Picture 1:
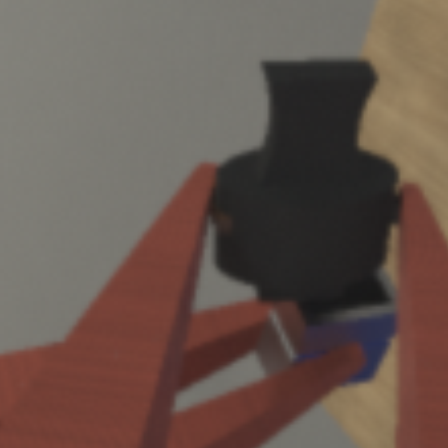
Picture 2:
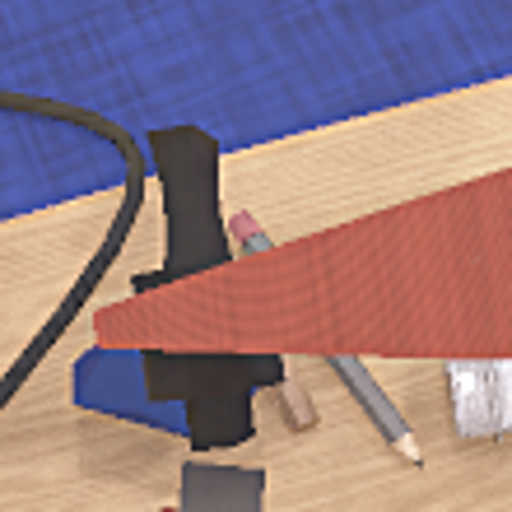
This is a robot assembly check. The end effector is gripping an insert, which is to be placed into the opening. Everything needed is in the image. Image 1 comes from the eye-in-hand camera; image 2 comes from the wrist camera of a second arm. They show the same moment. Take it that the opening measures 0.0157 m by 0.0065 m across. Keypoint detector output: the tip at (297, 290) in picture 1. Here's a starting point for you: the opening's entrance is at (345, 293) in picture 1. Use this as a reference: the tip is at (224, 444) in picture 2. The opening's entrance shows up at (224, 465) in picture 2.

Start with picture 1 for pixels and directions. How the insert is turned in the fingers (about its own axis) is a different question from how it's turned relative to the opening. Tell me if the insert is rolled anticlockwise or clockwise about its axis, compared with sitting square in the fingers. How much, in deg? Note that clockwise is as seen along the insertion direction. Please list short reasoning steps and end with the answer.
Across its tip, its midline runs from (256, 293) to (337, 287)
Square in the fingers, that would run from (256, 286) to (338, 294)
So it's rolled about 16° anticlockwise
Answer: anticlockwise, 16 degrees

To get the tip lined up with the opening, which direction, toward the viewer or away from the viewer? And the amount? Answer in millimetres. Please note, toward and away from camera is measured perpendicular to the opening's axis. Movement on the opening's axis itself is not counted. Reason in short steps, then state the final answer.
Picture 1: tip at (297, 290), opening at (345, 293)
Picture 2: tip at (224, 444), opening at (224, 465)
Let g be the gap along the axis, d the offset away from picture 1's camera, and s the offset to the right in picture 1
s ≈ -8.2 mm
In picture 1 it looks -2.8 mm out along the axis: 0.7 g + 0.72 d + 0.02 s = -2.8
In picture 2 it looks 2.9 mm out along the axis: 1.0 g = 2.9
Solving: g = 2.9 mm, d = -6.5 mm
Answer: away, 6.5 mm

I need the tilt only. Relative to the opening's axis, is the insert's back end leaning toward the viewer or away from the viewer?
away

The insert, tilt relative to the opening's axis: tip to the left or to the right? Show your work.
Tip at (297, 290)
30 mm back along its center line: (312, 145)
If it were straight, that would be at (345, 168)
The difference has a component of 40.6 px to the left
At about 6.25 px/mm, that's 40.6 / 6.25 = 6.5 mm
Its back end leans asin(6.5 / 30) = 13° that way, so its tip points to the right
Answer: right

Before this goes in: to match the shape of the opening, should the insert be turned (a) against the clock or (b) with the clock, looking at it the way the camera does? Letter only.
a

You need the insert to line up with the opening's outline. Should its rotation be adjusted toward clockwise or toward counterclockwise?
It should be adjusted toward counterclockwise.
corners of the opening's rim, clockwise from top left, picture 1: (300, 286), (375, 275), (390, 301), (314, 313)
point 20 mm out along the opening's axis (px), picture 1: (378, 218)
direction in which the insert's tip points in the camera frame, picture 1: [-0.09, 0.88, 0.47]
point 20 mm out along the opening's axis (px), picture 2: (237, 331)
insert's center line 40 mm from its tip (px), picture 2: (187, 162)
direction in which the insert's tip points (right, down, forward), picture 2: [0.13, 0.99, 0.02]
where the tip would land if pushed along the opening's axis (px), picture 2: (222, 464)
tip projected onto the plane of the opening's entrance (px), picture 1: (293, 300)

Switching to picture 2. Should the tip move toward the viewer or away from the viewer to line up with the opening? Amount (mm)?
away, 10.5 mm
